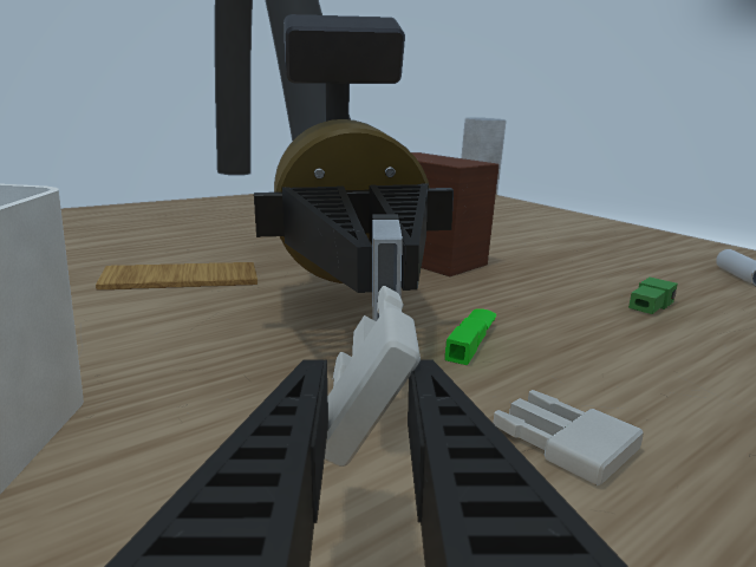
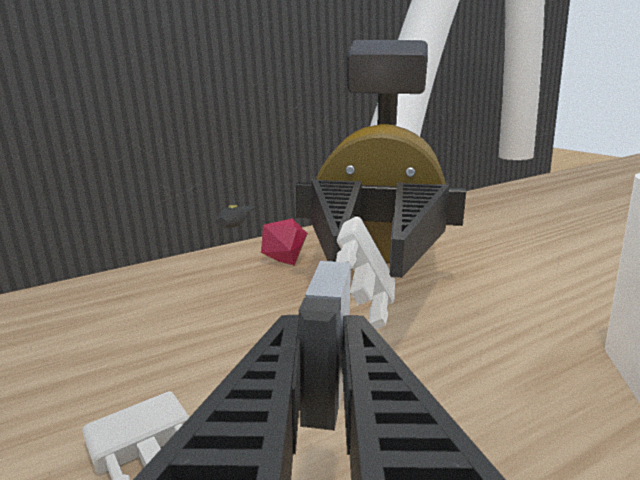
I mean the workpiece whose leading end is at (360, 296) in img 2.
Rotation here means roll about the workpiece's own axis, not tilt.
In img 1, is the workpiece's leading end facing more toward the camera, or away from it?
Away
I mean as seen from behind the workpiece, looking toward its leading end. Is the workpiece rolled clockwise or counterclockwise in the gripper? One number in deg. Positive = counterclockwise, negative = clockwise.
-30
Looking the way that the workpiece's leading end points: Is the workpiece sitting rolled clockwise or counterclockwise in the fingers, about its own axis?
Clockwise
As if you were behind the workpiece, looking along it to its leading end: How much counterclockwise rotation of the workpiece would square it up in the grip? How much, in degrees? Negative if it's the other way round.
30
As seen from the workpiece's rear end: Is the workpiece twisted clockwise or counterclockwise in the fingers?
Clockwise
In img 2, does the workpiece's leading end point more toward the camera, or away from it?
Toward
